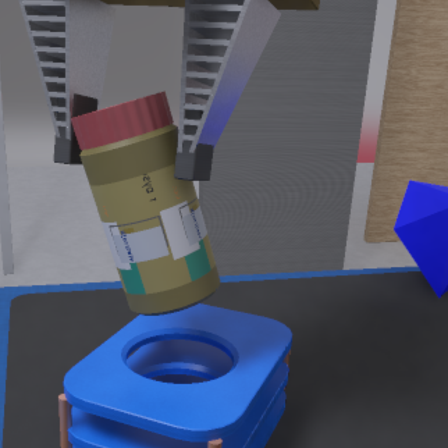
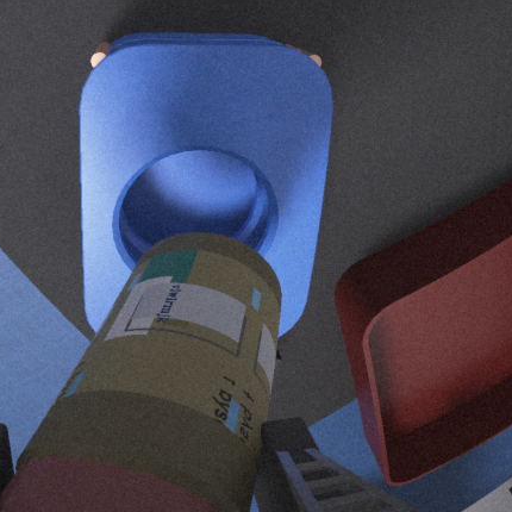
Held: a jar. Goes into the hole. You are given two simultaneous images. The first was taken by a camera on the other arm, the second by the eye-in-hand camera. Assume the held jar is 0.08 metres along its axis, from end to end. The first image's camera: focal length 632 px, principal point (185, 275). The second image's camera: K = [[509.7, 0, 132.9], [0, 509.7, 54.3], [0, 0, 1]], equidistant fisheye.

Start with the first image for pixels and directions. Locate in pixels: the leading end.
(176, 297)

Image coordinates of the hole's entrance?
(180, 353)

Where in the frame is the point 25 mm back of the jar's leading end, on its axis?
(159, 241)

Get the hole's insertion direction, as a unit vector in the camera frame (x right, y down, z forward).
[-0.03, 0.93, 0.36]

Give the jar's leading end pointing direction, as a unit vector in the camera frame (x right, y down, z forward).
[0.27, 0.92, 0.29]

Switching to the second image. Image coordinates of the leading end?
(206, 292)

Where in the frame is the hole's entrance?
(196, 225)

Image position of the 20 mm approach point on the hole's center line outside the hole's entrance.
(204, 257)

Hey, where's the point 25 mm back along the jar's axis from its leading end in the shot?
(185, 356)

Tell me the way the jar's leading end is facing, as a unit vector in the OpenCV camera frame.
[0.30, -0.19, 0.93]

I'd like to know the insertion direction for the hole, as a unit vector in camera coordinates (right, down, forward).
[0.00, -0.13, 0.99]

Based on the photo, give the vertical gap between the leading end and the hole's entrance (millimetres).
28.8

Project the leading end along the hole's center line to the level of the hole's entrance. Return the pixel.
(194, 241)

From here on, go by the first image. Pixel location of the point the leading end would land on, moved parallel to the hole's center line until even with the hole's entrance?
(174, 358)

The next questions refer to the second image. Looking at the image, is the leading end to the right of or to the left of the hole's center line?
left

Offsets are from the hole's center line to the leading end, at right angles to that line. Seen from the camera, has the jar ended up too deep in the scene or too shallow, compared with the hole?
Too deep
